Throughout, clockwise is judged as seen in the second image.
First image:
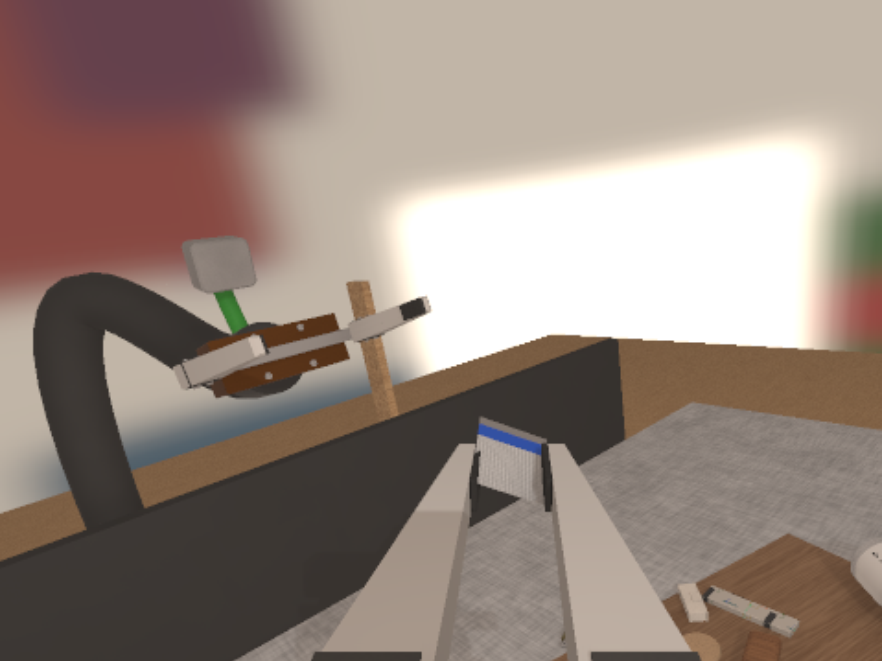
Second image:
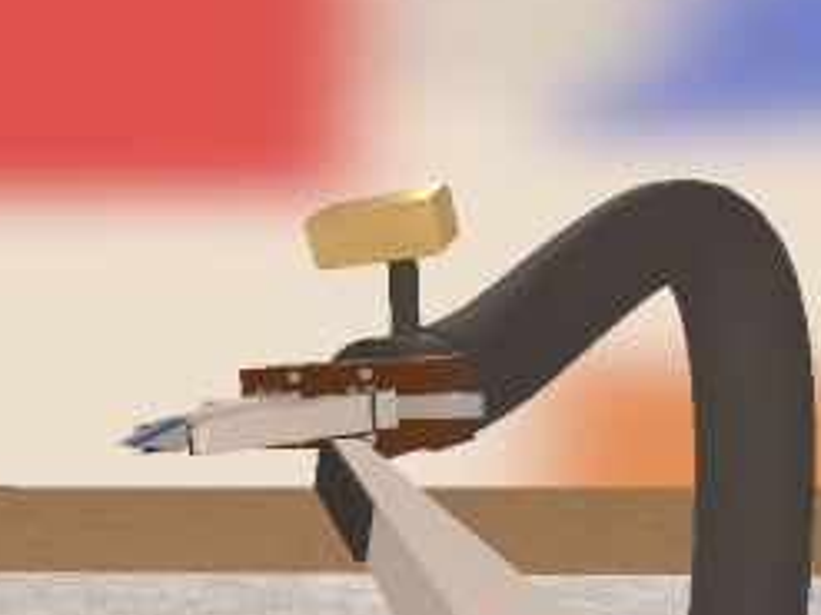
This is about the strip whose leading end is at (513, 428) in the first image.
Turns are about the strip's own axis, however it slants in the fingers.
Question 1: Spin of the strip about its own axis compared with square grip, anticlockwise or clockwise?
Anticlockwise

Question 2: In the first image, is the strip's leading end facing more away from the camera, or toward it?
Away
